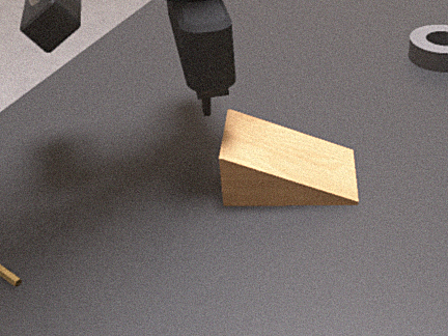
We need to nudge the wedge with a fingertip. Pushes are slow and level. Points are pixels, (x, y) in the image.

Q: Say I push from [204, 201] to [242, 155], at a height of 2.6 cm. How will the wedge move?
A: It slides, and turns clockwise by about 25° (seen from above).
